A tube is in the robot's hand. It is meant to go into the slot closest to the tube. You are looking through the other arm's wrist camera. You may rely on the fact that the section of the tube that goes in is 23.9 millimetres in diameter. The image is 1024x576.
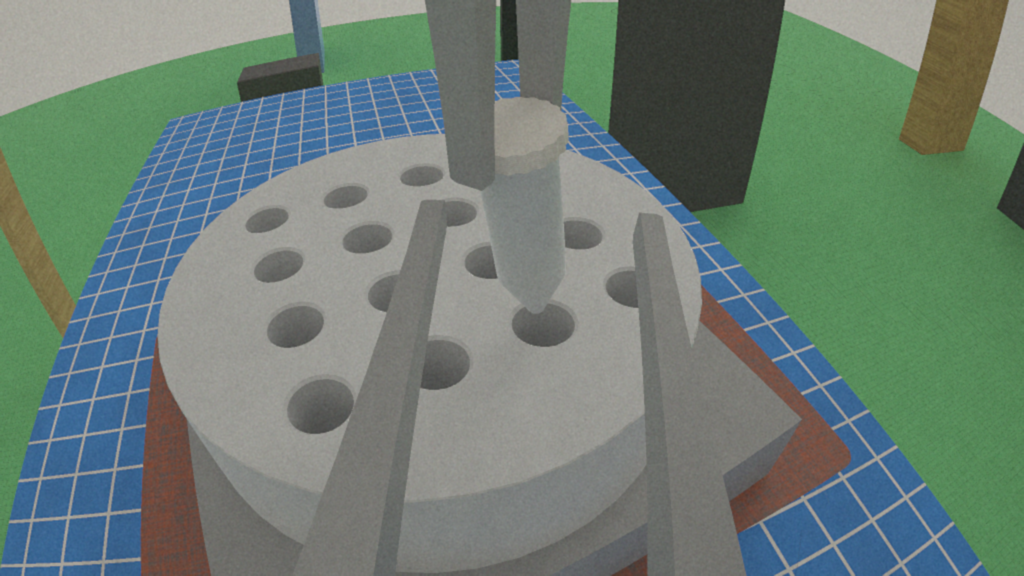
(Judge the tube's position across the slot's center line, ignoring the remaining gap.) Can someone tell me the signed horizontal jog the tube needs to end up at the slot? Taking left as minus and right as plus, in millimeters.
+2.9 mm
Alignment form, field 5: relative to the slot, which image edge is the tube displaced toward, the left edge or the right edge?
Left edge
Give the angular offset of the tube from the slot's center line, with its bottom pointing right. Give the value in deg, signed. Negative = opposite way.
6
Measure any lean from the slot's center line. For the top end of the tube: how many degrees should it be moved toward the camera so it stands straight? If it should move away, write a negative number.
-10°
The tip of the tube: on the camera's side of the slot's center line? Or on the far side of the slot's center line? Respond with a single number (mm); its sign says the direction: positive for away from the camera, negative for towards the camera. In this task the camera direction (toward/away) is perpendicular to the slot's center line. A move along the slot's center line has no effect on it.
-2.9
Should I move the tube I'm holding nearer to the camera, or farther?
I should move it farther.
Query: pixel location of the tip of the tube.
(536, 307)
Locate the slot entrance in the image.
(543, 321)
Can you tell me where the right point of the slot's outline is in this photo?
(575, 322)
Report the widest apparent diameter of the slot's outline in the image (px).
63 px
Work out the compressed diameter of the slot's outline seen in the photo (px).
44 px
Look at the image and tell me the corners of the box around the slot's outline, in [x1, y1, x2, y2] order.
[511, 300, 574, 344]
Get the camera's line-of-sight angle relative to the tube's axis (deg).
38 deg
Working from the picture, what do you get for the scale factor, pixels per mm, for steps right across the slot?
2.6
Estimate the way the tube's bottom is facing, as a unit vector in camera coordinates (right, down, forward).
[0.12, 0.65, 0.75]
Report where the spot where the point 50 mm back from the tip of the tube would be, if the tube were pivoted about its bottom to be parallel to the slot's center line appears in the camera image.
(540, 189)
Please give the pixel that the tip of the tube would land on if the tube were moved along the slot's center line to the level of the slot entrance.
(535, 326)
